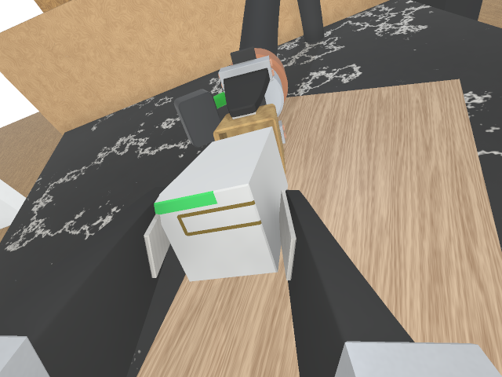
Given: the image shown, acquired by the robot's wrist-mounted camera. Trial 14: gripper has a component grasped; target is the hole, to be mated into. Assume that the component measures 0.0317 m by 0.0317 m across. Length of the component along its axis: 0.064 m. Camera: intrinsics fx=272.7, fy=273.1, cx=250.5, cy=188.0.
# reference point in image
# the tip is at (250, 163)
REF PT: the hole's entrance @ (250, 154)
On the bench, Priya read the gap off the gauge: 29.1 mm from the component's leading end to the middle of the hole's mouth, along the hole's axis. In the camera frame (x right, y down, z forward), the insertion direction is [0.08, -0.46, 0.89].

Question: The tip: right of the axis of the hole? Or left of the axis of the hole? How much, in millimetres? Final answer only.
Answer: right, 1.2 mm

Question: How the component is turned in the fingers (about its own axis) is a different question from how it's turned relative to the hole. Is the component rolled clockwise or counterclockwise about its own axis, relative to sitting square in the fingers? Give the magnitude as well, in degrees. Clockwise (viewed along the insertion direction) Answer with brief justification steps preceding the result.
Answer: Across its tip, its midline runs from (223, 169) to (279, 156)
Square in the fingers, that would run from (221, 160) to (280, 166)
So it's rolled about 18° counterclockwise
So: counterclockwise, 18 degrees

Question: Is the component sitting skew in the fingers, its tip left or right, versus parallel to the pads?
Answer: right

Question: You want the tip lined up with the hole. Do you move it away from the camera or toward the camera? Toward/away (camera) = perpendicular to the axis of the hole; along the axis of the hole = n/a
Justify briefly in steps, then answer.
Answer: Tip at (250, 163), hole at (250, 154)
Gap along the axis ≈ 29.1 mm
Pushed straight in, it lands at (254, 145)
Its miss has a component of 9.6 px toward the camera
Scale that way ≈ 1.55 px/mm
Offset = 9.6 / 1.55 = 6.2 mm
So: away

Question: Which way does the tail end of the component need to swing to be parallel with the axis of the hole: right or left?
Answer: right

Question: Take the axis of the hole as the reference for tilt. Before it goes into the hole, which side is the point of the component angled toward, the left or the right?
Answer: It's angled toward the right.

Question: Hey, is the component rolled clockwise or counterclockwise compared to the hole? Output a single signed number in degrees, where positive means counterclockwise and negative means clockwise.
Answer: 4
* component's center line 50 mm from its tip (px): (226, 215)
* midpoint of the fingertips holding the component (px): (228, 207)
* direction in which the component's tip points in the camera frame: [0.17, -0.44, 0.88]
